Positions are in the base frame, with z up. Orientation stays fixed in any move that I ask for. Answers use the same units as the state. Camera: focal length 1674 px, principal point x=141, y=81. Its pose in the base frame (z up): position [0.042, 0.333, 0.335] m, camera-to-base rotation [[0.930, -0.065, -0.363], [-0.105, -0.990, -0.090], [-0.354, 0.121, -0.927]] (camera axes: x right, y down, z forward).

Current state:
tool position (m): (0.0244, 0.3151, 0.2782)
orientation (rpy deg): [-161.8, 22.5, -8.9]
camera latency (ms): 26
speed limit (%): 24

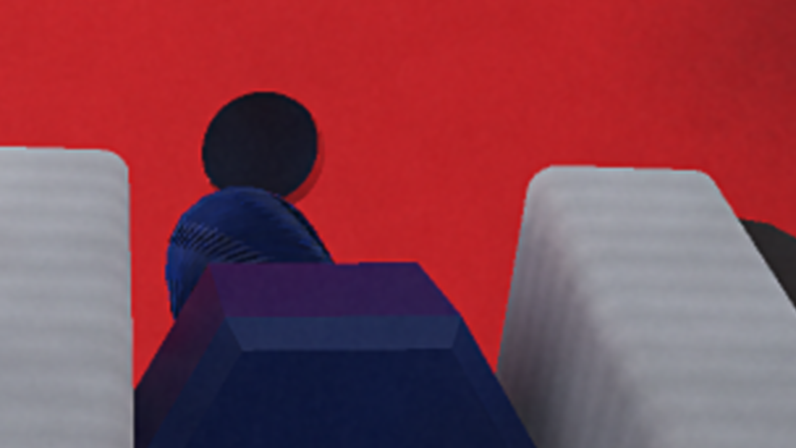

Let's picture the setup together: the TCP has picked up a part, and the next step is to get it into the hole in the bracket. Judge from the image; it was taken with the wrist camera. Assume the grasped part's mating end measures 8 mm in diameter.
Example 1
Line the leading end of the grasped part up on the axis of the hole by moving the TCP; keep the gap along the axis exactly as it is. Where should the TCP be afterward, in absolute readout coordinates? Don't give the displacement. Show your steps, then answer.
Now at (0.0244, 0.3151, 0.2782)
Move by (0.0047, -0.0022, -0.0021)
x: 0.0244 + 0.0047 = 0.0291
y: 0.3151 - 0.0022 = 0.3129
z: 0.2782 - 0.0021 = 0.2761
Answer: (0.0291, 0.3129, 0.2761)

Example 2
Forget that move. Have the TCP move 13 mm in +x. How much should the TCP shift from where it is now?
(0.0130, 0.0000, 0.0000)
